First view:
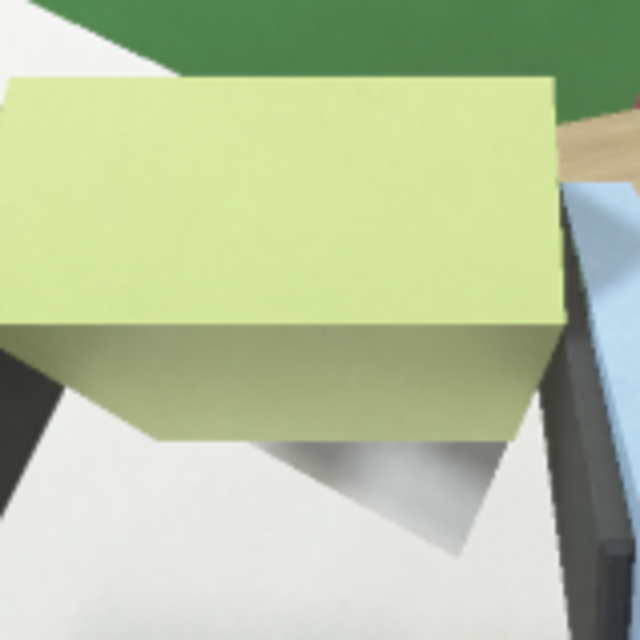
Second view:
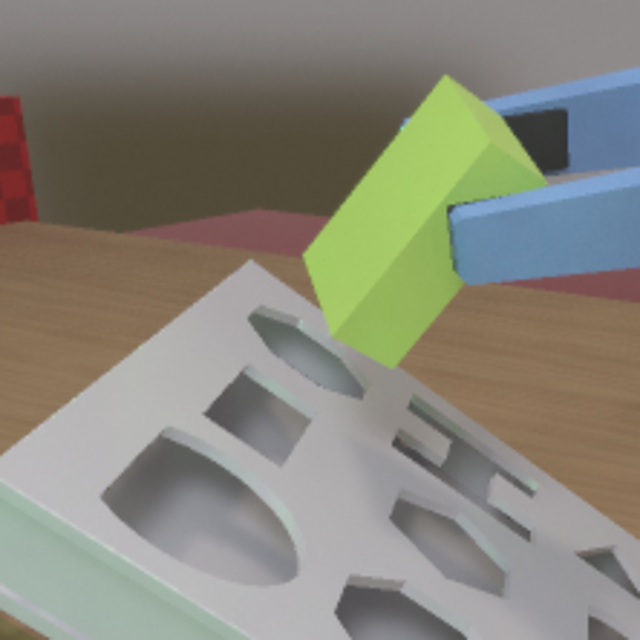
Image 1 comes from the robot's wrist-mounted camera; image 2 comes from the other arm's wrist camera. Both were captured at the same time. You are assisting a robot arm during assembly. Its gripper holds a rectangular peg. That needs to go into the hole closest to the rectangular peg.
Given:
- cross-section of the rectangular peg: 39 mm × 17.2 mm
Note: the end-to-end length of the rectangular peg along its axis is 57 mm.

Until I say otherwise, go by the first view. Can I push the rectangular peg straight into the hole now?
Not yet. Swing the rectangular peg's tail end 2° right, pivoting on its leading end. Roll it 26° clockwise, as seen from its tail end. Then push it straight in.
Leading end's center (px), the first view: [338, 358]
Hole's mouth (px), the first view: [351, 403]
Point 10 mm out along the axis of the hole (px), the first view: [349, 390]
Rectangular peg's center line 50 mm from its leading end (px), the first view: [284, 225]
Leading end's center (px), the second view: [346, 310]
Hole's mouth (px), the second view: [264, 412]
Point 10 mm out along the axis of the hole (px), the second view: [287, 382]
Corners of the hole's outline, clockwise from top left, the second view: [248, 363], [318, 411], [281, 468], [201, 414]
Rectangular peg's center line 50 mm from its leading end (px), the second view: [475, 151]
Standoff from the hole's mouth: 33.7 mm
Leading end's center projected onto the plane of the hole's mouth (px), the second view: [267, 415]
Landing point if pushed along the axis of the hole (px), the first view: [348, 409]
